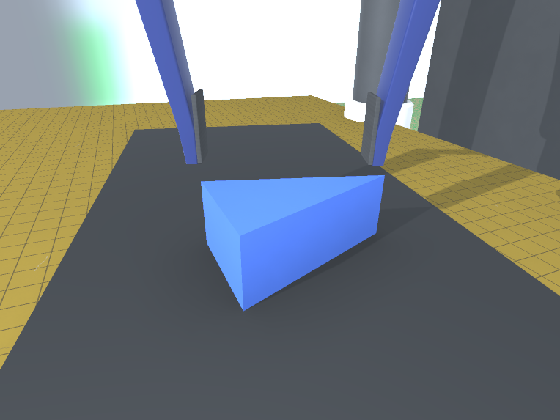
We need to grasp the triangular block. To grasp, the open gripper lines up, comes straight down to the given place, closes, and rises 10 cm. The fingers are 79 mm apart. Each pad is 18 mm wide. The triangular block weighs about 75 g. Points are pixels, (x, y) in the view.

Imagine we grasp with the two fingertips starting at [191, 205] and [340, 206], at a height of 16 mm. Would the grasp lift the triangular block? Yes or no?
No
